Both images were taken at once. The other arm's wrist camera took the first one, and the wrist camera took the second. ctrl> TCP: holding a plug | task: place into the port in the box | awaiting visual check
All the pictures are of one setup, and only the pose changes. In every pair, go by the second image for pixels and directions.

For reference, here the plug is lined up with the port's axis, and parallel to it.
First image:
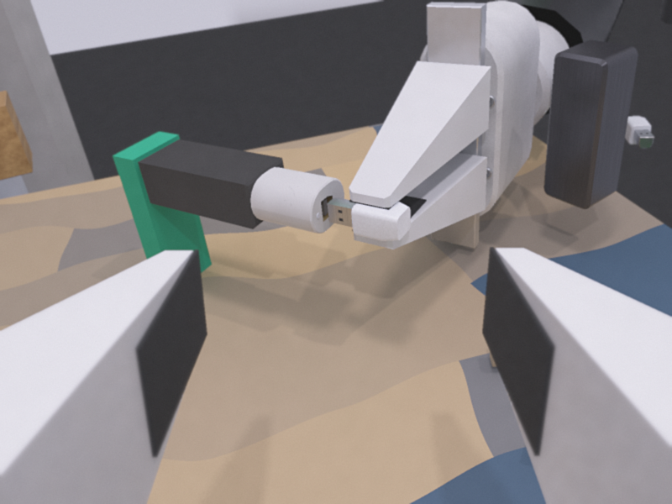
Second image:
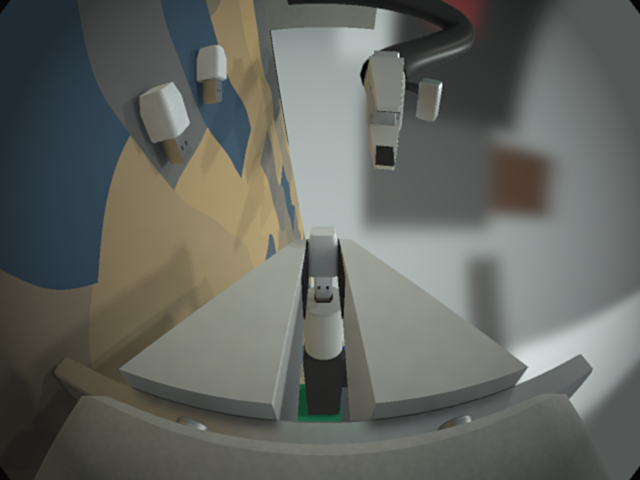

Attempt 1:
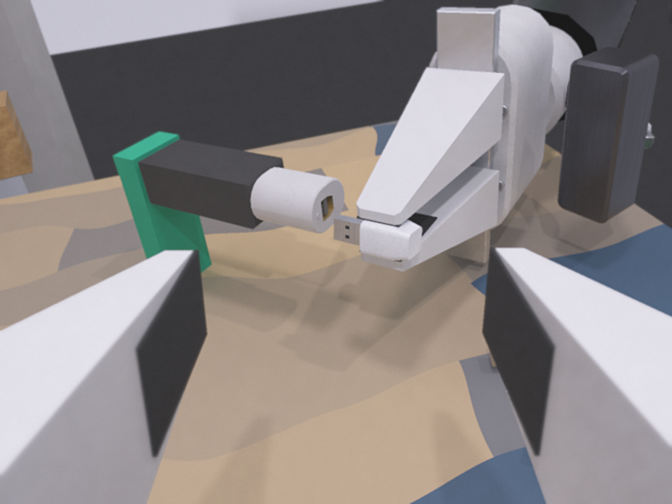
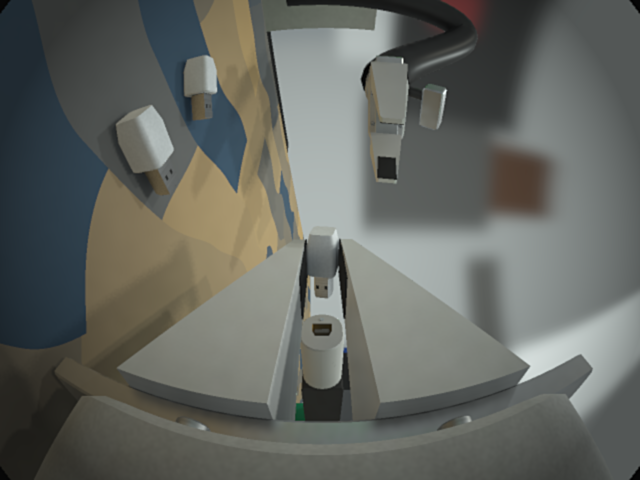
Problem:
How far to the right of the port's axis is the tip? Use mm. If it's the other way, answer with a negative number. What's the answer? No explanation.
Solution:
0.7
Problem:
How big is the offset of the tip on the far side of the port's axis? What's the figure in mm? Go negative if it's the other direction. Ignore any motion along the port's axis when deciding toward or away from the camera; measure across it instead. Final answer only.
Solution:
11.0
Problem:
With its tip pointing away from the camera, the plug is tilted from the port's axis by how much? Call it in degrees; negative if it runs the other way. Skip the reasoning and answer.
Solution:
0
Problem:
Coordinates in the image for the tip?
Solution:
[323, 293]
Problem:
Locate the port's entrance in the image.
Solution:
[321, 329]
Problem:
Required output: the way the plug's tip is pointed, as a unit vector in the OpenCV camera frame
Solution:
[0.01, 0.93, 0.37]

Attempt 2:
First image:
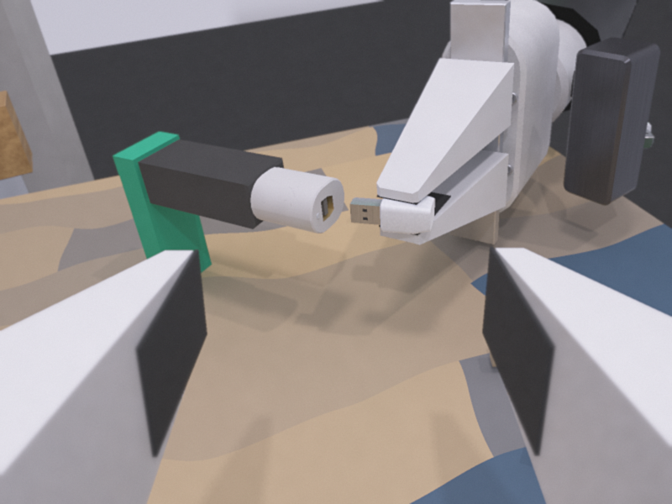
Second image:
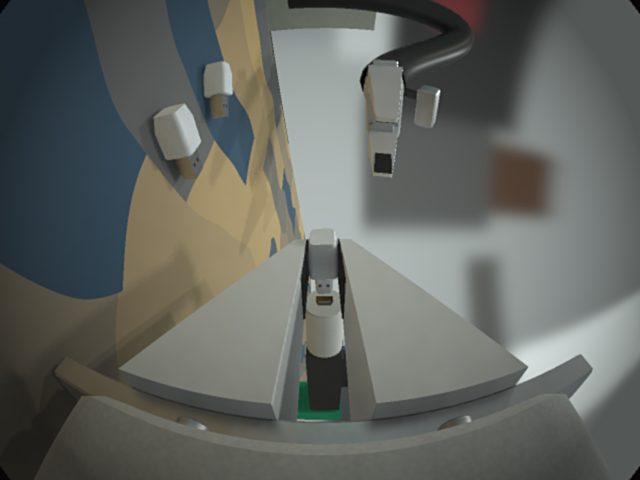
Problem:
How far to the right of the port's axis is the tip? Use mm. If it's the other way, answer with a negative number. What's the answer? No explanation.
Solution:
-0.1
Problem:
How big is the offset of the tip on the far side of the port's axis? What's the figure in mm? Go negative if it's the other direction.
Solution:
-2.8
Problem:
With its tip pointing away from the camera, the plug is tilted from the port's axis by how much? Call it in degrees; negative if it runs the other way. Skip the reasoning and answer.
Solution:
15
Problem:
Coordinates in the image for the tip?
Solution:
[324, 288]
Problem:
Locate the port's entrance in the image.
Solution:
[324, 300]
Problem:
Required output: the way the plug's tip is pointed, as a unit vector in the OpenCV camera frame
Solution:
[0.04, 0.79, 0.61]

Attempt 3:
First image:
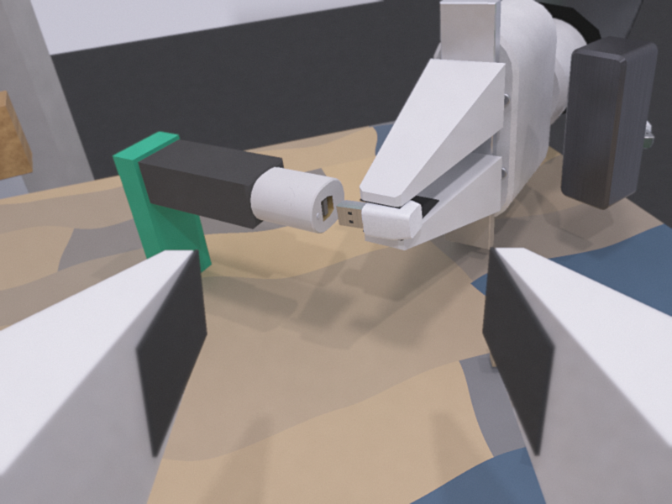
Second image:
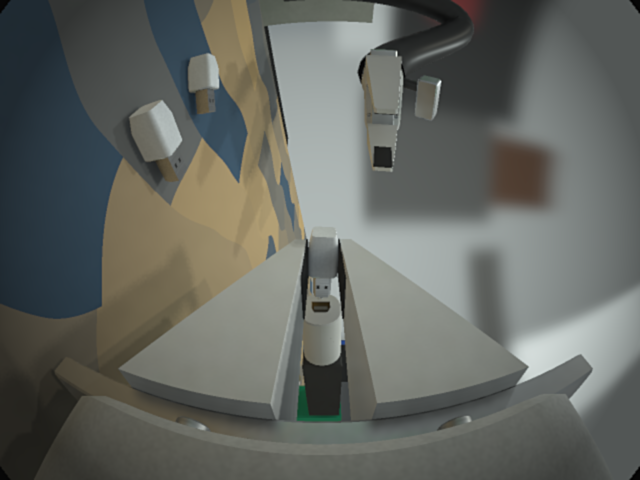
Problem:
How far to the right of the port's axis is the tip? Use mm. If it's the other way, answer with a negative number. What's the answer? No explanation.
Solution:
0.6
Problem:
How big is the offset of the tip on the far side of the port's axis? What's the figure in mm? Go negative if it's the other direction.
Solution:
1.3
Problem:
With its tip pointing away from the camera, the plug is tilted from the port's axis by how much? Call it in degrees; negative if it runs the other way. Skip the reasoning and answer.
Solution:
2
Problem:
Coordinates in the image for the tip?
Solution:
[321, 292]
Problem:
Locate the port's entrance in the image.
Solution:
[320, 306]
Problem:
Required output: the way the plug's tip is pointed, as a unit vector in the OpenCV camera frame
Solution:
[-0.03, 0.90, 0.43]
